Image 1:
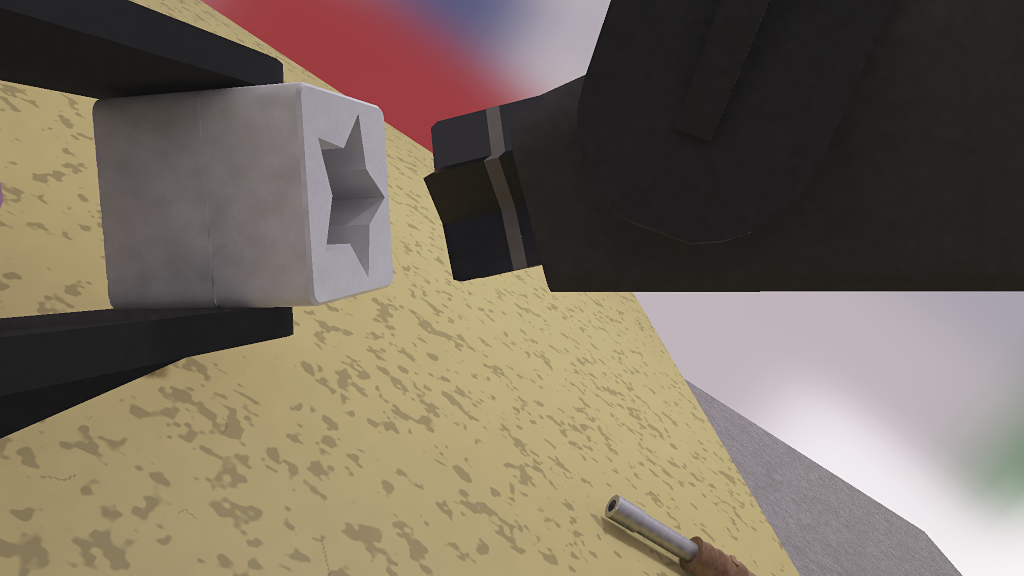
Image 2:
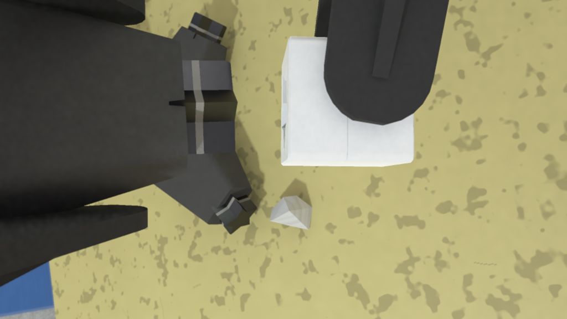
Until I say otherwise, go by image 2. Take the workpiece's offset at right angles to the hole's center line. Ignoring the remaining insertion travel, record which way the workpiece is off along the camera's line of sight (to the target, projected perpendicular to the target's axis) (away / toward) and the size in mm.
Away, 2.2 mm

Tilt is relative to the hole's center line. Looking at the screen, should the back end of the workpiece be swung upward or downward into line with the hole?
upward

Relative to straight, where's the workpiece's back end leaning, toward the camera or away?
It's leaning toward the camera.
